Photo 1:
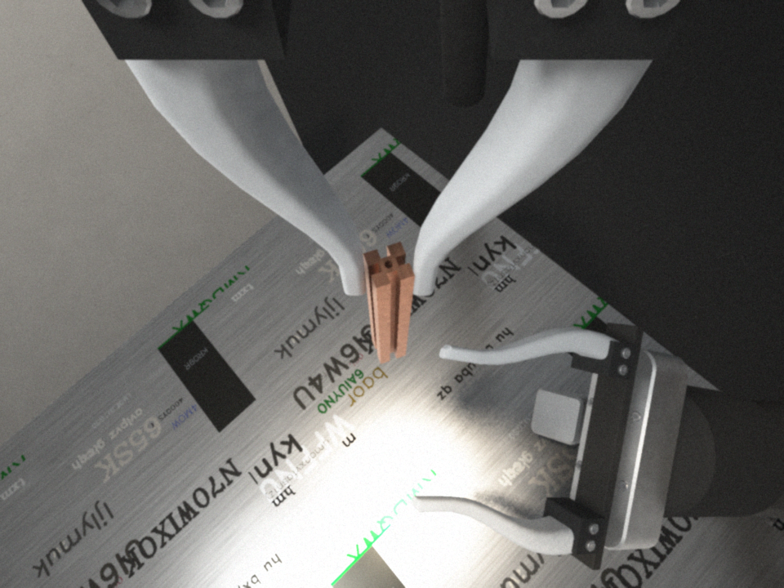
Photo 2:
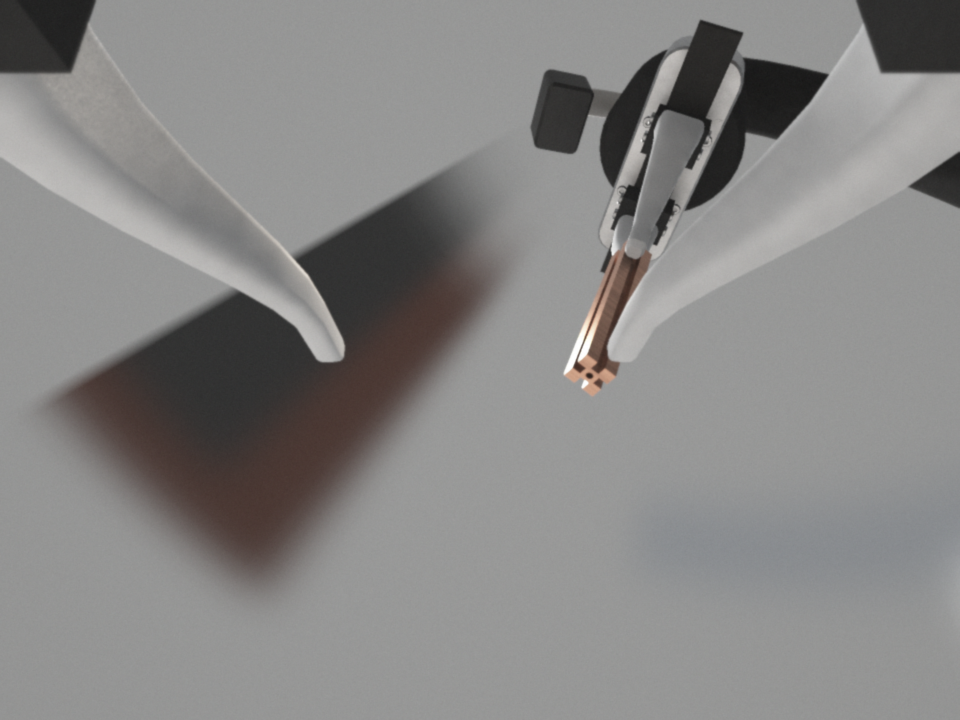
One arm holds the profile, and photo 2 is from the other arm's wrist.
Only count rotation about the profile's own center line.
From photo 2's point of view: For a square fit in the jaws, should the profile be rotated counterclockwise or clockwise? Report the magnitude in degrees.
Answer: 20 deg counterclockwise
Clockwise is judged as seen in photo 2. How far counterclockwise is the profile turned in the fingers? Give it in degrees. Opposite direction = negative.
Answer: -20
